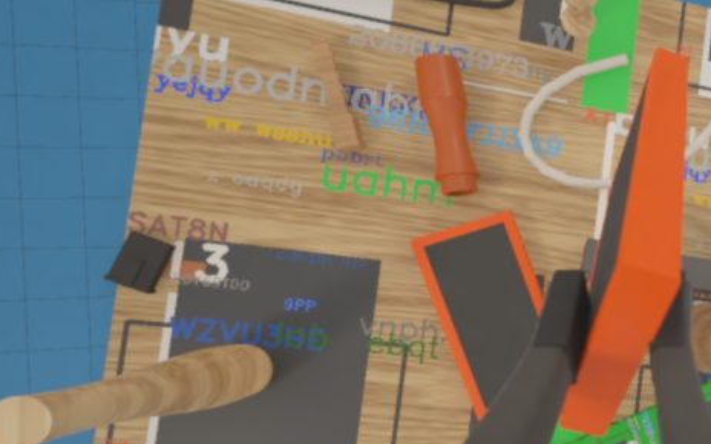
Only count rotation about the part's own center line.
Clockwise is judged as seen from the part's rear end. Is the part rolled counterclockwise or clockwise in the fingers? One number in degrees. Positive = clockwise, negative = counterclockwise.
+21
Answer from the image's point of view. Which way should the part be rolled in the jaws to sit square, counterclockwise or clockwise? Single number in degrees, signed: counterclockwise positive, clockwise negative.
+21
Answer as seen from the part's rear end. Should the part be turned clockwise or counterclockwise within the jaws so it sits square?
counterclockwise
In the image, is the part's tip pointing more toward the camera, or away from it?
away
